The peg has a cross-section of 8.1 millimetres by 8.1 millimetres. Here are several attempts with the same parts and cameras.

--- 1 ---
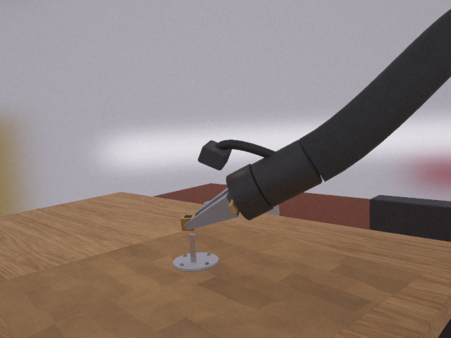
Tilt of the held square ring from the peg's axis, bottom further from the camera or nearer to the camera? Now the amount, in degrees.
further, 6 degrees

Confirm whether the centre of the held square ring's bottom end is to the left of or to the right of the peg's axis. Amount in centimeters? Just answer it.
left, 0.30 cm
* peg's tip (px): (191, 234)

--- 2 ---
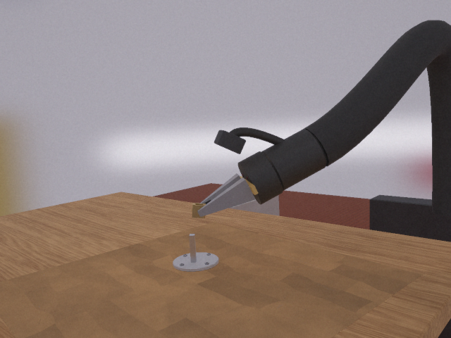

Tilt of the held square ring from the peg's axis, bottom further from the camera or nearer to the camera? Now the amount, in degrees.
nearer, 4 degrees

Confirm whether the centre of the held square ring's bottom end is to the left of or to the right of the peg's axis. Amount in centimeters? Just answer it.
right, 1.20 cm
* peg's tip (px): (191, 234)

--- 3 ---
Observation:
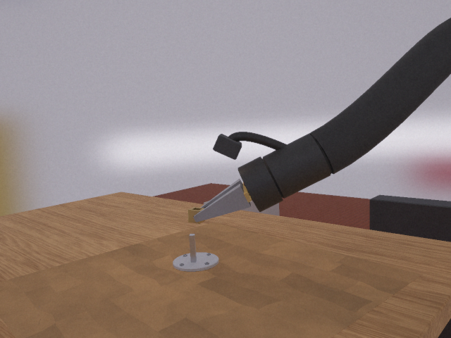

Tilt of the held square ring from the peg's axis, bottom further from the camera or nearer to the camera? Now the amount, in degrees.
further, 1 degree

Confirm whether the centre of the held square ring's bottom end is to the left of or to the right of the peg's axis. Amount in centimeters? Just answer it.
right, 0.86 cm
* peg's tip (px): (191, 234)

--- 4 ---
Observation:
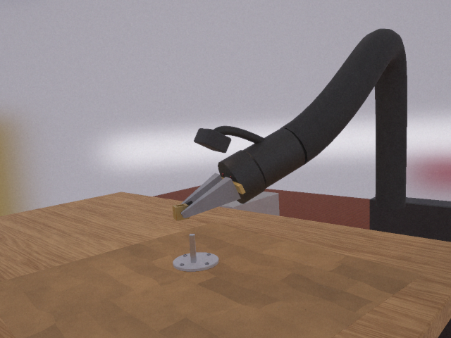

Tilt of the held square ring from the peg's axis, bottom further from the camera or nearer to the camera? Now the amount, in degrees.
nearer, 1 degree

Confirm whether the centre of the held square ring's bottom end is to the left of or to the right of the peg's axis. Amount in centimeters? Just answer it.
left, 1.35 cm
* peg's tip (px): (191, 234)
